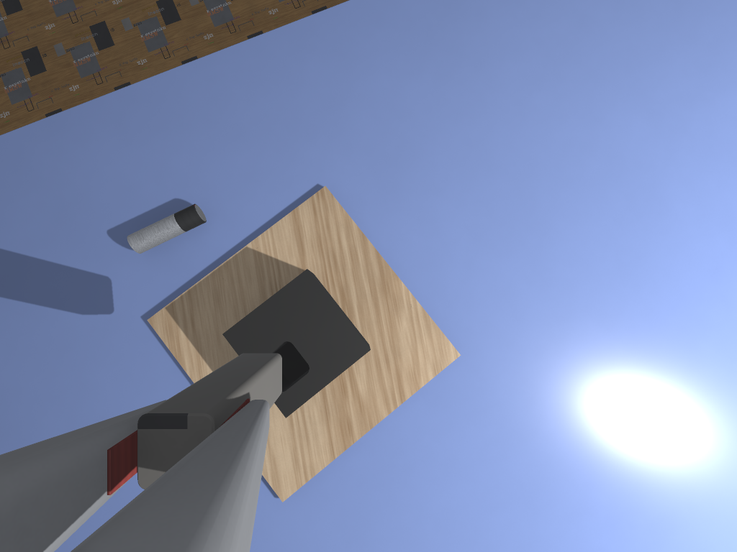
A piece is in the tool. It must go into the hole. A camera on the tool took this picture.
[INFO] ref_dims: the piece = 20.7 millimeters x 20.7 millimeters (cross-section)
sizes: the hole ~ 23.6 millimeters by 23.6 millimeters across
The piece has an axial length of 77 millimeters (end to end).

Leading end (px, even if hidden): (260, 374)
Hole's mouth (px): (284, 366)
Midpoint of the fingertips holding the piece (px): (217, 414)
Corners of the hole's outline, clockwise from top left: (256, 363), (288, 338), (312, 369), (280, 394)
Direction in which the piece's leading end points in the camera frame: [0.00, 0.00, 1.00]

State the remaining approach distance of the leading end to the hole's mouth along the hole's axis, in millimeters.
Unclear from nearly end-on: about 33 to 57 mm. A look from the side would help.
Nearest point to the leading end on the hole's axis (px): (265, 381)
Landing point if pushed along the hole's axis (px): (280, 361)

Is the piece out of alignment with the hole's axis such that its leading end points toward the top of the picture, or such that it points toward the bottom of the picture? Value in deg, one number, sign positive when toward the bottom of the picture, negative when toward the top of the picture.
-5

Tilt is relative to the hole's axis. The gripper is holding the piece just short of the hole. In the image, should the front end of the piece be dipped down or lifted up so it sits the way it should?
down

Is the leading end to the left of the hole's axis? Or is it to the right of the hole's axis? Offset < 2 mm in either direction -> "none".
Left

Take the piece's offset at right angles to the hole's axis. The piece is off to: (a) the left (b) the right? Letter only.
a

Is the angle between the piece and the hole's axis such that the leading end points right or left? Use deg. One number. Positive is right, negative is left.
+1

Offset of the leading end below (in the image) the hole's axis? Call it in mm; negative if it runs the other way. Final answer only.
-3.1

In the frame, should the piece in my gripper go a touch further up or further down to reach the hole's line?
down
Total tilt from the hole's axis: 5°
